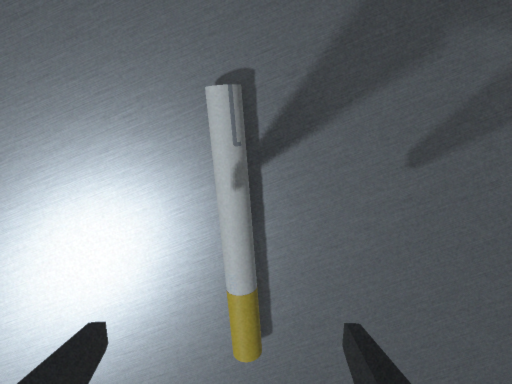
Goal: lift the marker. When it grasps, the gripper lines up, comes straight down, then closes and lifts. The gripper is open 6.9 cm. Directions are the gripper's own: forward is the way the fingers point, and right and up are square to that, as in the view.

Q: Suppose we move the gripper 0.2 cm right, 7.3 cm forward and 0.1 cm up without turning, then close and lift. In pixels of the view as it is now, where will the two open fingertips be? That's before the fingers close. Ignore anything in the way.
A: [173, 234] and [307, 235]

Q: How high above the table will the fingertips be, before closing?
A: 0.4 cm

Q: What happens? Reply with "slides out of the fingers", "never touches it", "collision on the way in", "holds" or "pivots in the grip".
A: holds
